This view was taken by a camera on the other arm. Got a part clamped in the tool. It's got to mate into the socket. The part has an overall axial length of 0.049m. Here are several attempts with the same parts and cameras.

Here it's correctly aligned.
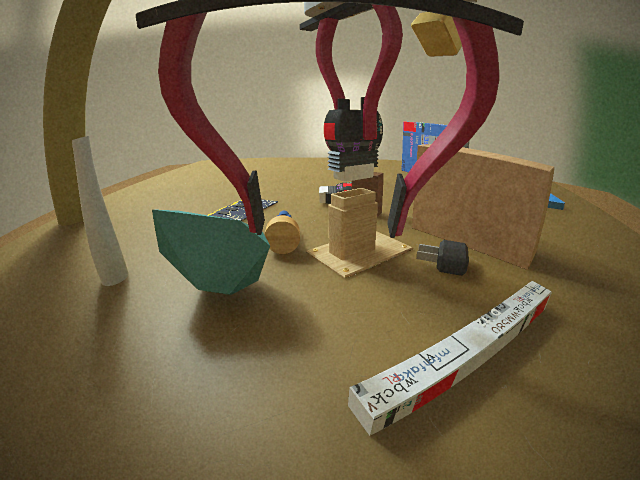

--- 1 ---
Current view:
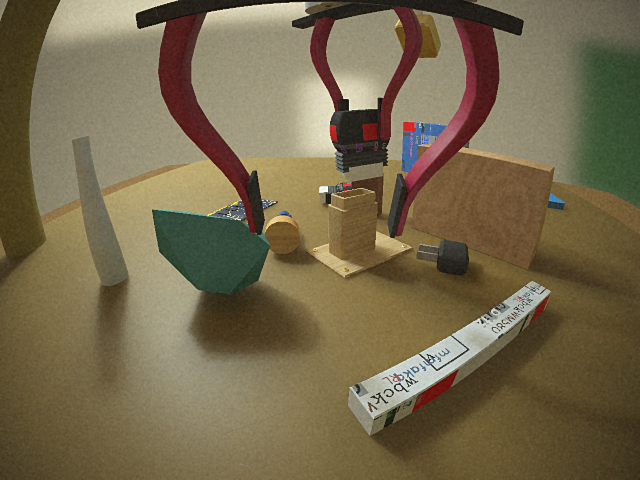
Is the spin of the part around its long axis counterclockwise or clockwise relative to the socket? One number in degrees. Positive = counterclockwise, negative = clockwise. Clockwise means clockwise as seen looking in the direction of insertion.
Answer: -14.6
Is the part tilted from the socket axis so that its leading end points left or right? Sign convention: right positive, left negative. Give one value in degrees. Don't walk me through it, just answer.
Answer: +3.6

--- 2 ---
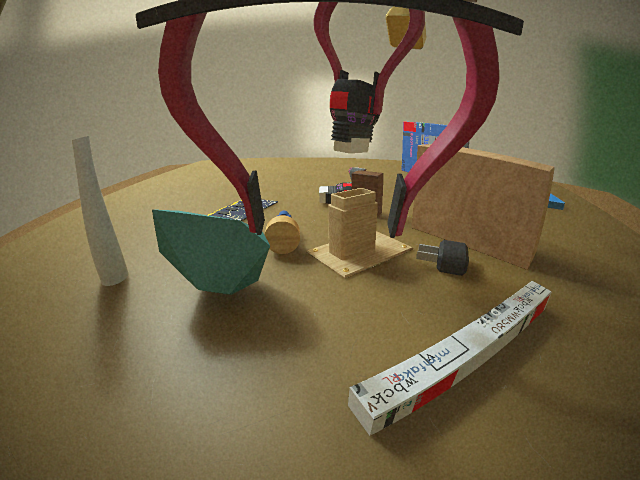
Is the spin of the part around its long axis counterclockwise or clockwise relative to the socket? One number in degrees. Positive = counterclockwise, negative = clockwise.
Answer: +20.2
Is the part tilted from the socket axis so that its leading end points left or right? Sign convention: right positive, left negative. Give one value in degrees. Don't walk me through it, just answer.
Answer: -6.7

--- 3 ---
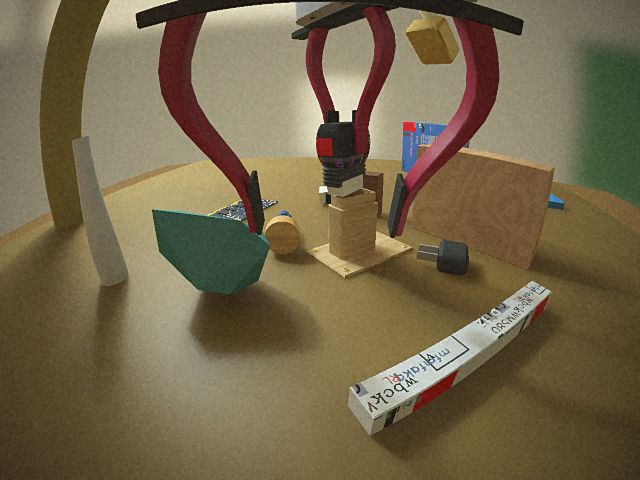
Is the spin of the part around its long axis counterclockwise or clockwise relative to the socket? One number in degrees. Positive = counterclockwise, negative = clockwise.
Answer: +18.0
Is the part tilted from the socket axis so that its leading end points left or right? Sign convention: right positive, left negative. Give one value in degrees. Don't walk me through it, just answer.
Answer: +1.7

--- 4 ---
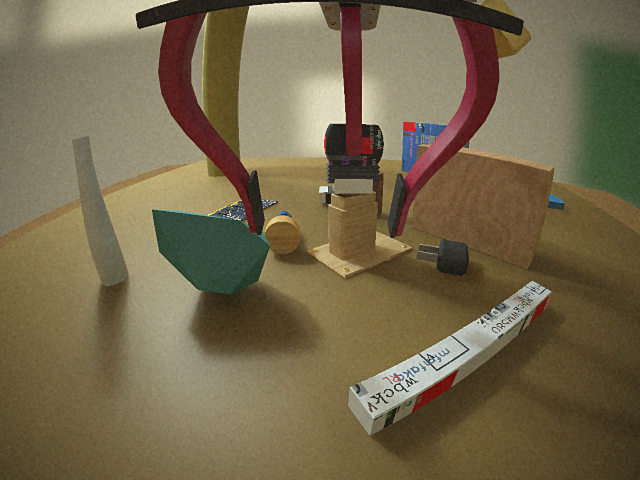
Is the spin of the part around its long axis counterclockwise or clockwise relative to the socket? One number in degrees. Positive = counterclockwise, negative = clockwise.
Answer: -29.9
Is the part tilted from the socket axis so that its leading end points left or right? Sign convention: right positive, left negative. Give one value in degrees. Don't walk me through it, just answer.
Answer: -1.1

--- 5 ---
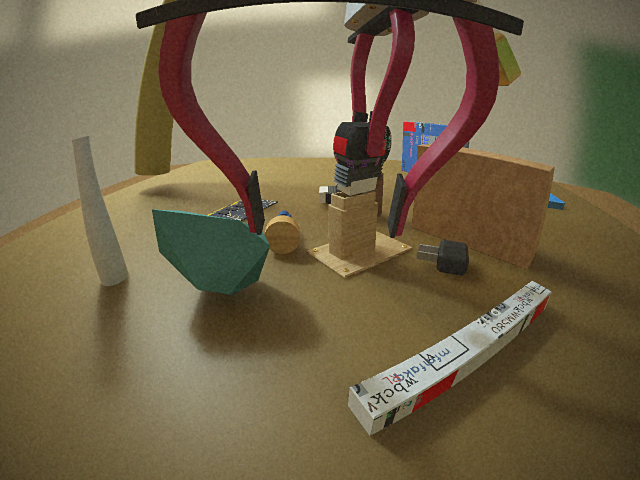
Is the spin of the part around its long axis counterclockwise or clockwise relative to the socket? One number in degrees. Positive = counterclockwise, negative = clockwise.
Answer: +4.1
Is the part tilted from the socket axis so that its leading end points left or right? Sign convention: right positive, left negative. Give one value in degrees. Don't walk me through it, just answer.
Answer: -6.8

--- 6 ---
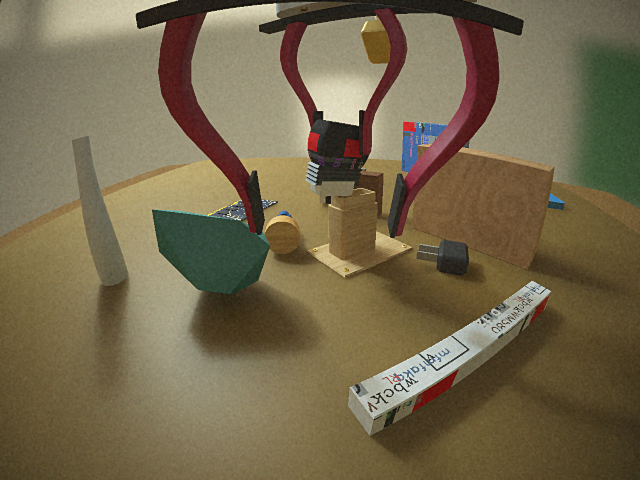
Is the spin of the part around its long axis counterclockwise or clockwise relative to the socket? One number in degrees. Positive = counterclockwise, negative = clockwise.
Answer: -2.2
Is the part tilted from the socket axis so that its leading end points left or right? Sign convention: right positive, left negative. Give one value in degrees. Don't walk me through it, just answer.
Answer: -10.7

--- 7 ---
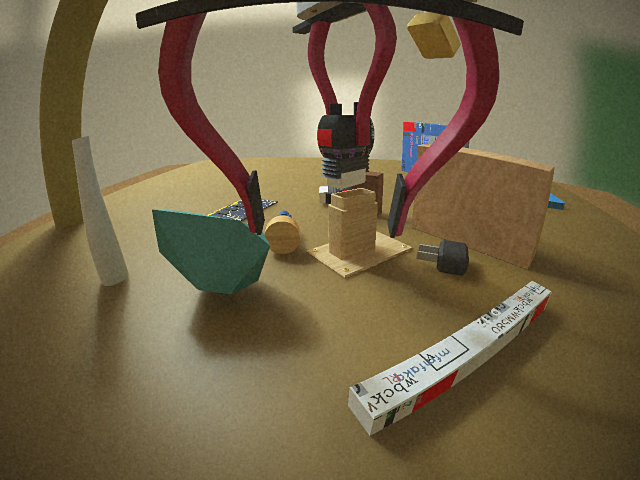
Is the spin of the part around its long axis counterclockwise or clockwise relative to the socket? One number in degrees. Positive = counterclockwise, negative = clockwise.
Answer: +10.9
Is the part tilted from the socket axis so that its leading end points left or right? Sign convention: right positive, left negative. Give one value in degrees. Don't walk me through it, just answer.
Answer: 0.0
